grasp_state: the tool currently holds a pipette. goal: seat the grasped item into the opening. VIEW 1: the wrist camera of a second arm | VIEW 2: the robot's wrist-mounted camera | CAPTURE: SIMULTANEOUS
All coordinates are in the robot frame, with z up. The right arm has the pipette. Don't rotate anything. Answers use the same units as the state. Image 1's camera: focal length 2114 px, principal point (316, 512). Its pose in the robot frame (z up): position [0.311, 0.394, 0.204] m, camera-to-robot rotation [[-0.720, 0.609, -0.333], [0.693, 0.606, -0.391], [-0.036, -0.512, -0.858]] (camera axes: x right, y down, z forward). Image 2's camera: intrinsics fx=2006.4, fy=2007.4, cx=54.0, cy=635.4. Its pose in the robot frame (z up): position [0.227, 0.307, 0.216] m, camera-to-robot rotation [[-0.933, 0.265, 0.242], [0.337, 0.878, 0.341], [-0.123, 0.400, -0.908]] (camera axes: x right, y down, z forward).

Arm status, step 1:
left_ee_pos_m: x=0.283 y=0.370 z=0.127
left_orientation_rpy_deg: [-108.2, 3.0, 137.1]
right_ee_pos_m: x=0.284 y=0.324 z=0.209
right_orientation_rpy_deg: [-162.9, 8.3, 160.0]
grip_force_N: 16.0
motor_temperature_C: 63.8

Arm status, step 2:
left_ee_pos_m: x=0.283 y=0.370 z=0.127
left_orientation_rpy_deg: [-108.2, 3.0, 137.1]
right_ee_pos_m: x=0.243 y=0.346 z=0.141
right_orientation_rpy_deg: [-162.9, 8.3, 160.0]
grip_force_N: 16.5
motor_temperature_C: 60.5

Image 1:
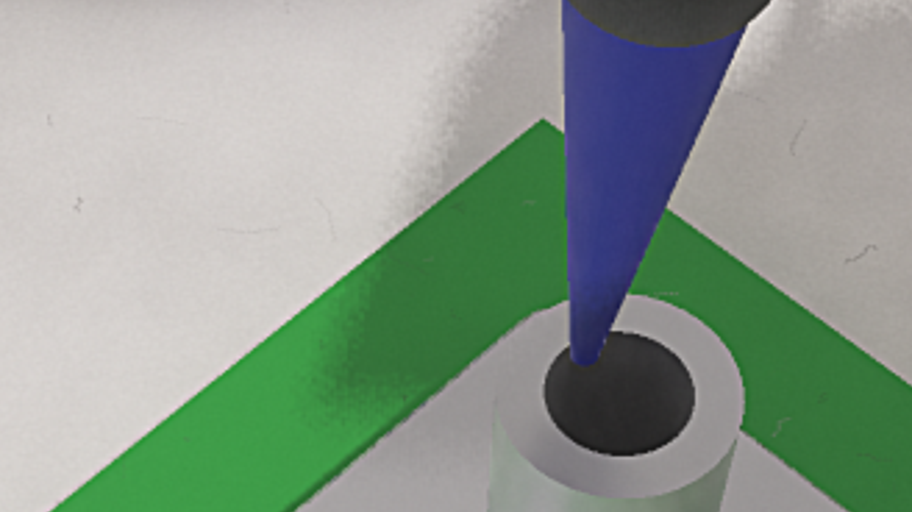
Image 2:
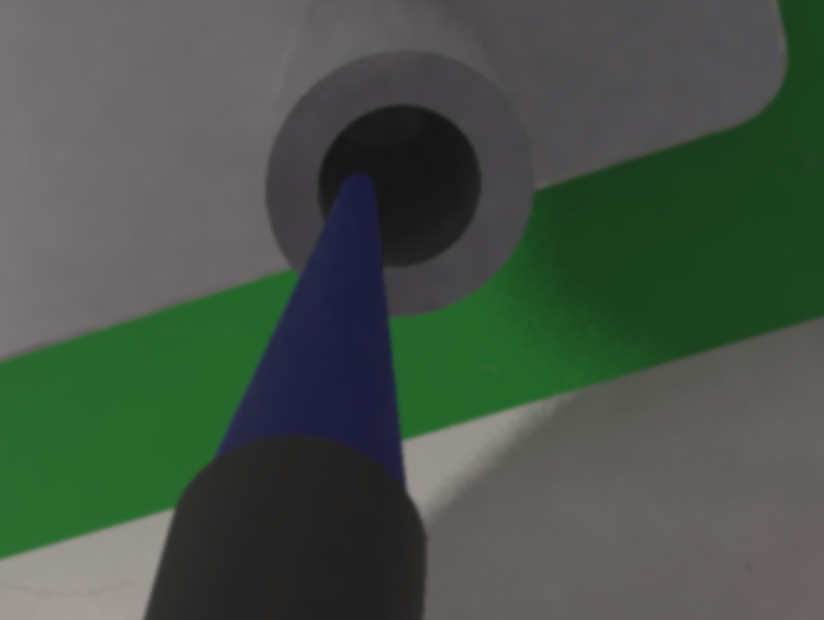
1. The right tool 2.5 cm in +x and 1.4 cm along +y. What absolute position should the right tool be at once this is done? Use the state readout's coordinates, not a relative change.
x=0.268 y=0.360 z=0.141
